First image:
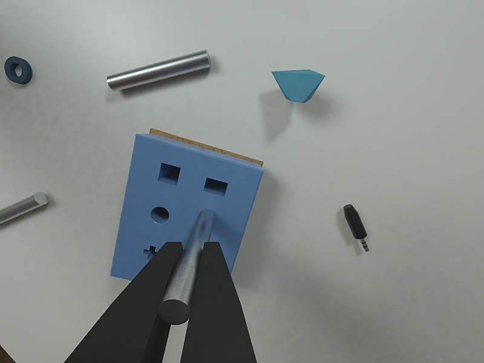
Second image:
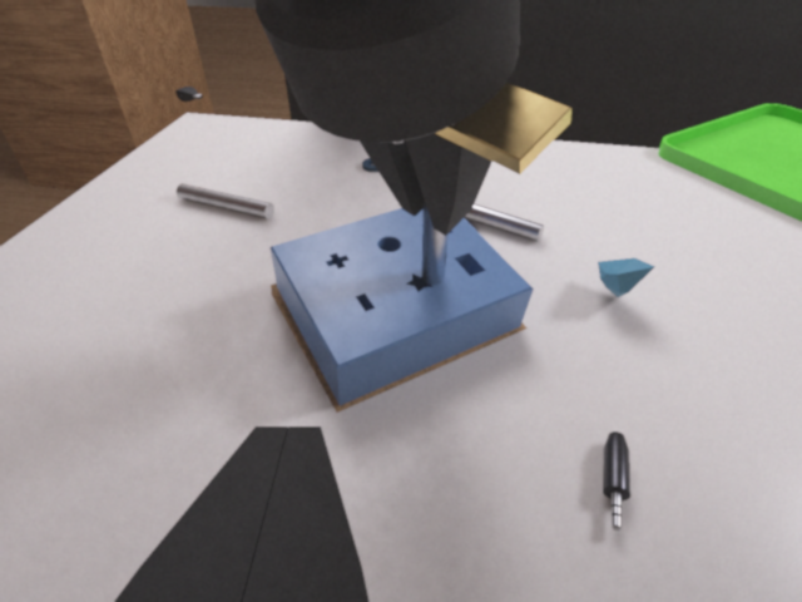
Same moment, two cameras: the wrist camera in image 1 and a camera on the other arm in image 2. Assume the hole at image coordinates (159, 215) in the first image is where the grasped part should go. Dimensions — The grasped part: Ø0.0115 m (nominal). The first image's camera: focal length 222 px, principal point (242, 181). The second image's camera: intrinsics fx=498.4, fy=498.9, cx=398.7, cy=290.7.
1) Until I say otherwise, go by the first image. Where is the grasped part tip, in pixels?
(207, 216)

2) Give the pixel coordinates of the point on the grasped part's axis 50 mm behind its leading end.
(190, 264)

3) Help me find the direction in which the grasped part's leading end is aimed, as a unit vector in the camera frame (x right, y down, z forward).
[0.00, -0.29, 0.96]

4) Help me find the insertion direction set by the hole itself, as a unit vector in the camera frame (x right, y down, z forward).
[-0.02, -0.22, 0.98]

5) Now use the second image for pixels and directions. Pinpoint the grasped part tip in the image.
(433, 276)

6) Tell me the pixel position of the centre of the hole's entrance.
(389, 244)

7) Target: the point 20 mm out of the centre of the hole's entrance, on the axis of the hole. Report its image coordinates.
(390, 213)

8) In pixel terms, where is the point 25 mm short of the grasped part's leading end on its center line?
(435, 237)

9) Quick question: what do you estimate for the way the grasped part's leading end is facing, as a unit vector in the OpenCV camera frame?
[0.02, 0.67, 0.74]

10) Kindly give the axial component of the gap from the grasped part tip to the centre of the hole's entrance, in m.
0.001 m

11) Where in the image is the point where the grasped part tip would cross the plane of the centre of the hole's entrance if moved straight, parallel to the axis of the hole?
(433, 276)

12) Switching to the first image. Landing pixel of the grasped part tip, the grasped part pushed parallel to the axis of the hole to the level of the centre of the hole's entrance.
(207, 216)

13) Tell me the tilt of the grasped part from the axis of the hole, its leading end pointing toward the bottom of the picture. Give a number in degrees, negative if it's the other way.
-4

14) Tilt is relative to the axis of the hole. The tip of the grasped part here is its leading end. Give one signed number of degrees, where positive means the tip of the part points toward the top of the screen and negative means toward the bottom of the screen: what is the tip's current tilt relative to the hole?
4

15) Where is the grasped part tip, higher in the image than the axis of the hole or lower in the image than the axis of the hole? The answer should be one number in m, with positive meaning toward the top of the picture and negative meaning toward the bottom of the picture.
-0.001

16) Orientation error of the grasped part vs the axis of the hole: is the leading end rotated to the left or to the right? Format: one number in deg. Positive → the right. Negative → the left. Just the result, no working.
1
